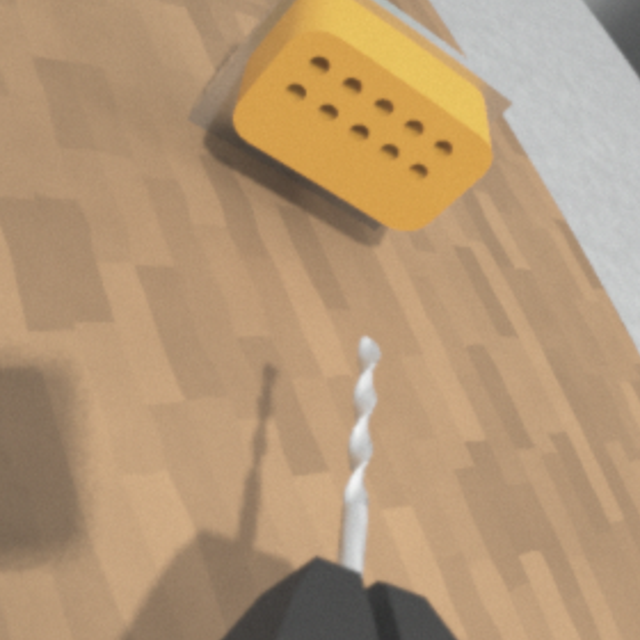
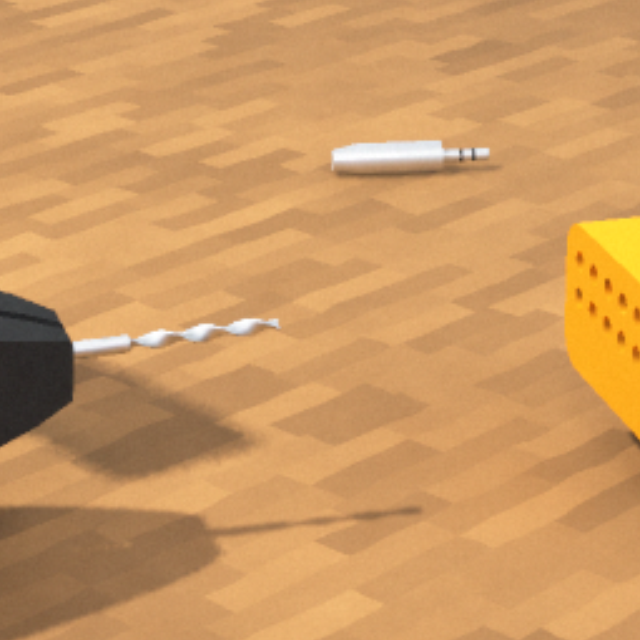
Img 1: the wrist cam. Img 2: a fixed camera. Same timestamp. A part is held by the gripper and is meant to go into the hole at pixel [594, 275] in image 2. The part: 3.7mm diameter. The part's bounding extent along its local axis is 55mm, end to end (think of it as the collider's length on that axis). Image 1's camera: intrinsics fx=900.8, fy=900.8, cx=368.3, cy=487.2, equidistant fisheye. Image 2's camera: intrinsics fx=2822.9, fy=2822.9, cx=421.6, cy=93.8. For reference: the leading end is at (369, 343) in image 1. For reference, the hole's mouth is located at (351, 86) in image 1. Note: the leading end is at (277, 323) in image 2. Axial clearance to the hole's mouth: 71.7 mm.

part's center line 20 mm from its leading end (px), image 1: (360, 445)
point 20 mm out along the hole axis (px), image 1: (347, 137)
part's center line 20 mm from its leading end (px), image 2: (181, 336)
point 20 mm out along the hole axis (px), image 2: (505, 284)
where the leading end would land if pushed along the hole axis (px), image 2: (605, 288)
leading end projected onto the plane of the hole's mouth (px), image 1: (377, 105)
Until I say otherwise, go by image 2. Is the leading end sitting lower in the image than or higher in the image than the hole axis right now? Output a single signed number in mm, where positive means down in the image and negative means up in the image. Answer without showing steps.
3
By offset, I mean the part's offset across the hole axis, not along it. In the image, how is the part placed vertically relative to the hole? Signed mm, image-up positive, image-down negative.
-3 mm
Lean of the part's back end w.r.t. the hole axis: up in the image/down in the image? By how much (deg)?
down, 1°
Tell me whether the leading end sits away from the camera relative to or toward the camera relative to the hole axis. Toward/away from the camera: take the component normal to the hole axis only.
toward
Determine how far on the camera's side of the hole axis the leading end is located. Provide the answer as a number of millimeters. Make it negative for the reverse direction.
6
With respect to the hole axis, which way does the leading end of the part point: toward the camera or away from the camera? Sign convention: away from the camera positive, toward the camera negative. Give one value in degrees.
-2
